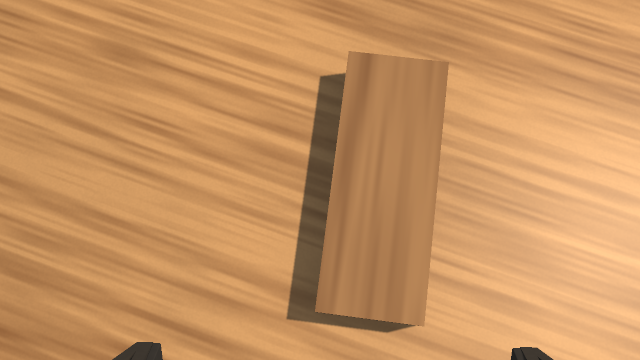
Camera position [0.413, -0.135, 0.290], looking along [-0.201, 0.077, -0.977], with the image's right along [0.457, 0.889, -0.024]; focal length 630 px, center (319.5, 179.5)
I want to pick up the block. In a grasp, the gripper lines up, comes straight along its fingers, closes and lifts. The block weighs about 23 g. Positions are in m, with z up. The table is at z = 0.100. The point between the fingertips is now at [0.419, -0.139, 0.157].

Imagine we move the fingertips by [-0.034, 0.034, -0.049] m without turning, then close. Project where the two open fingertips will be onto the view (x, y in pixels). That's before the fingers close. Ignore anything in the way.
[263, 183] and [504, 185]

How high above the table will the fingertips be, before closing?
0.008 m

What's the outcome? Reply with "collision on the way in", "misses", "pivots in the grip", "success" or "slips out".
success
